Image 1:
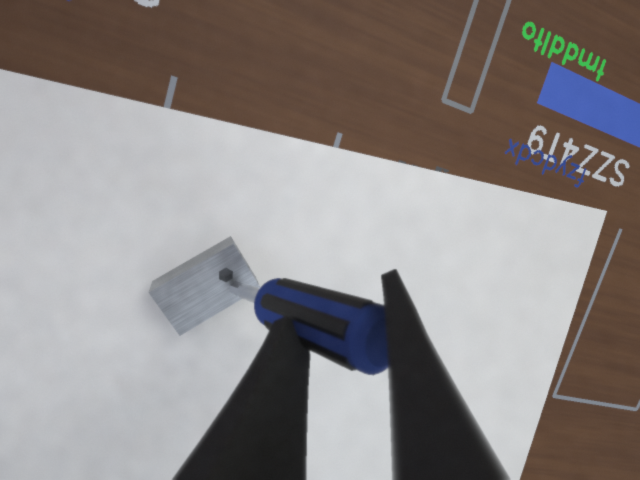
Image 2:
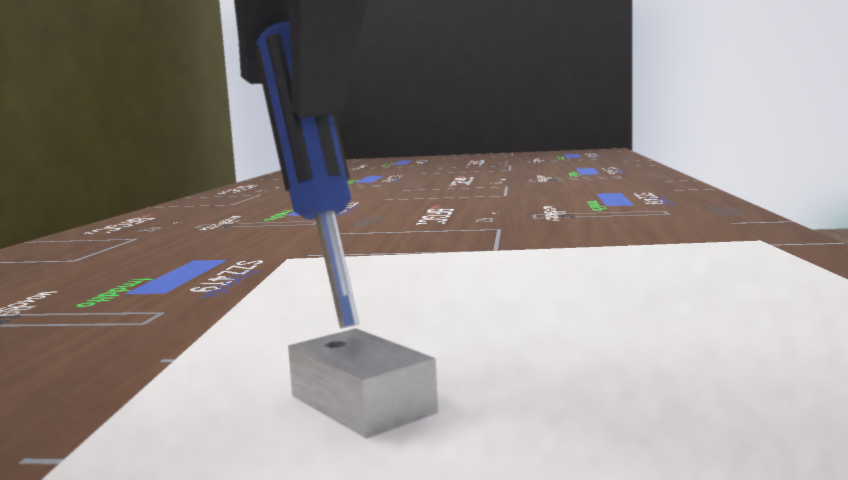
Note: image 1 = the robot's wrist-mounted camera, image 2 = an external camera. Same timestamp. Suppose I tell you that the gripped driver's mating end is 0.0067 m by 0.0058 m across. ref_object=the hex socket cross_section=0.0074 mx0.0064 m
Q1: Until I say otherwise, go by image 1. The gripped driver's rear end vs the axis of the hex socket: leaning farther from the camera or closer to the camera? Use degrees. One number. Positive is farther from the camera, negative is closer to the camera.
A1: -5
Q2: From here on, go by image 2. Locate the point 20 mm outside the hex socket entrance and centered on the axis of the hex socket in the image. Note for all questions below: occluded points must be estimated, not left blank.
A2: [330, 283]
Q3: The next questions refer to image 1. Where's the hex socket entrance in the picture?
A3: [225, 275]
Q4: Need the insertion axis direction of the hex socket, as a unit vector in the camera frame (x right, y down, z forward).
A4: [-0.26, -0.22, 0.94]
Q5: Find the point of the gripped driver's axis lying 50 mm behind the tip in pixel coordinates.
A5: [288, 307]
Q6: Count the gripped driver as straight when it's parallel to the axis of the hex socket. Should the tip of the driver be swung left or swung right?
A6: It should be swung right.
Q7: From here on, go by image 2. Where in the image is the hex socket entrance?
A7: [335, 344]
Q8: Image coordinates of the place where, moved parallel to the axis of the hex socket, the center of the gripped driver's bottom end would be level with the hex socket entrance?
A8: [350, 339]
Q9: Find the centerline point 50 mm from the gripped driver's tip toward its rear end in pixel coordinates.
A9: [316, 178]
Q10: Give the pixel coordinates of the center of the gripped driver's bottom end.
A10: [350, 326]
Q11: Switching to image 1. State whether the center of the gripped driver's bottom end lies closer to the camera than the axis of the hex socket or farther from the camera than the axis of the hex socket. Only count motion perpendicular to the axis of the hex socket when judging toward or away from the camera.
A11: farther
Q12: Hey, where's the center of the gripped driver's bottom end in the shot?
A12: [235, 287]
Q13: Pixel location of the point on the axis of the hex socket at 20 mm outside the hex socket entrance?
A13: [228, 288]
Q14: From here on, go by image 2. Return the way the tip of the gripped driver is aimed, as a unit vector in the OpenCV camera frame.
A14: [0.23, 0.96, -0.12]
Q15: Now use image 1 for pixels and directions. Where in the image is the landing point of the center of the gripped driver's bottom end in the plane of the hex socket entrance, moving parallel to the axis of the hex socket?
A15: [234, 285]
